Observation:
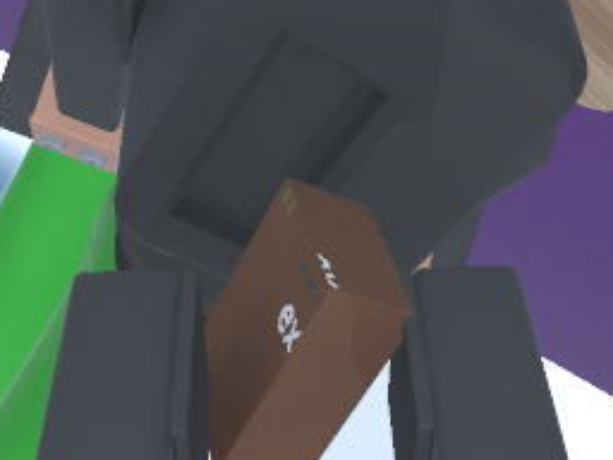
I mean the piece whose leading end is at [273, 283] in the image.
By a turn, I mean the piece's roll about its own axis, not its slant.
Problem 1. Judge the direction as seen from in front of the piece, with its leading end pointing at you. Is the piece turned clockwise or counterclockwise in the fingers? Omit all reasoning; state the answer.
counterclockwise

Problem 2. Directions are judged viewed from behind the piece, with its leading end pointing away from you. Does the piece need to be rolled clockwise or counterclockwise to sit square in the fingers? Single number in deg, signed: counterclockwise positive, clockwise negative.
+29
